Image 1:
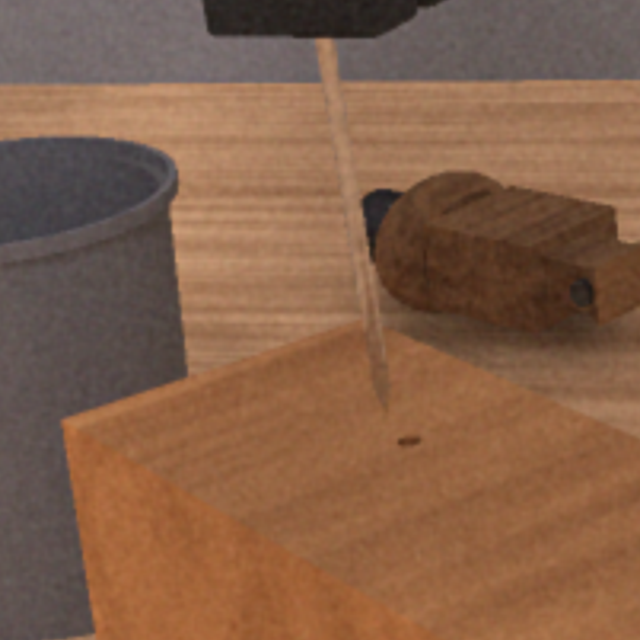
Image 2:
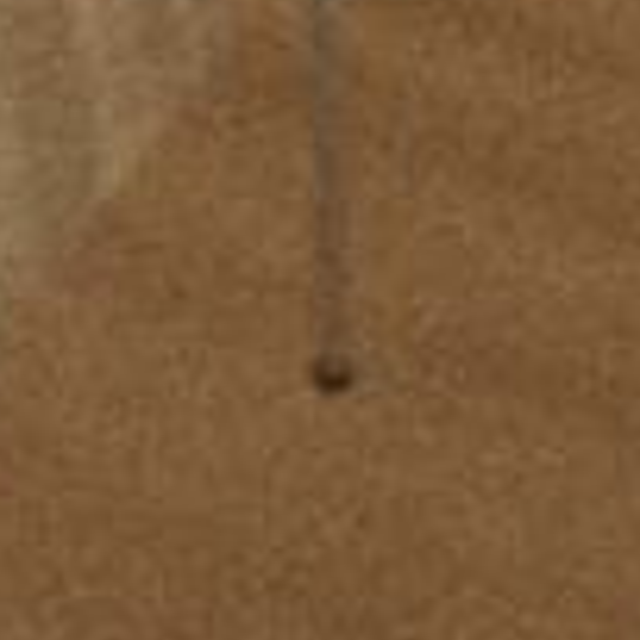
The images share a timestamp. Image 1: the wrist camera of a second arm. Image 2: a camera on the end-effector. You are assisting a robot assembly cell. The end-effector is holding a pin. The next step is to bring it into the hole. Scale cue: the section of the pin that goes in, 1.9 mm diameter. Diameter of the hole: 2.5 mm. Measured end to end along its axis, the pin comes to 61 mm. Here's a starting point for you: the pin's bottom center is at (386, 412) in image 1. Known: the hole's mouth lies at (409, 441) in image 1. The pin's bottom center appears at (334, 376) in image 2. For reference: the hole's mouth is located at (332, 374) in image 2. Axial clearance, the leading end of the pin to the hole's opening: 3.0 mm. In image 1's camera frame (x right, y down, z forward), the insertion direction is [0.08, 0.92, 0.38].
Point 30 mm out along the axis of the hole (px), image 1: (379, 159)
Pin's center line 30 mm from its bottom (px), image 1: (339, 126)
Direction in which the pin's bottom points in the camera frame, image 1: [0.13, 0.94, 0.33]
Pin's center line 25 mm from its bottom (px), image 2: (325, 74)
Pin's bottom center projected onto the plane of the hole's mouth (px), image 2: (334, 411)
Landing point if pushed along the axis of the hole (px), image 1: (389, 439)
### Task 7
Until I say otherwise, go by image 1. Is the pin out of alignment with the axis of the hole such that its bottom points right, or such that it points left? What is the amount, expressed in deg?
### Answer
Right, 3 degrees
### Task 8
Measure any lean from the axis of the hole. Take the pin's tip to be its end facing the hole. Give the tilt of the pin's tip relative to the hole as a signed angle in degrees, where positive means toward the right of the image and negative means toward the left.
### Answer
+3°
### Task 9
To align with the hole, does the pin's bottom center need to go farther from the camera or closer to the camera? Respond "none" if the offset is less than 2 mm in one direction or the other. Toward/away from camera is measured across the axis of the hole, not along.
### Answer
none
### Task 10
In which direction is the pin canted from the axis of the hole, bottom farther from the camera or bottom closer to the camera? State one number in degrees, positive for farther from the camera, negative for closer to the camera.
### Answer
-4
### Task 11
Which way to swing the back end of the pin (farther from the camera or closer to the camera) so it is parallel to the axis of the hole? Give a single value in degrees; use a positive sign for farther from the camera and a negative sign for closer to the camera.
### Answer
-4
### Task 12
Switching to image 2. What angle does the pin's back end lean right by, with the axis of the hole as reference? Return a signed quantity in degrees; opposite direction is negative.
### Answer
-1
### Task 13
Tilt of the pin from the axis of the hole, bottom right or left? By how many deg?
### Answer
Right, 1 degree
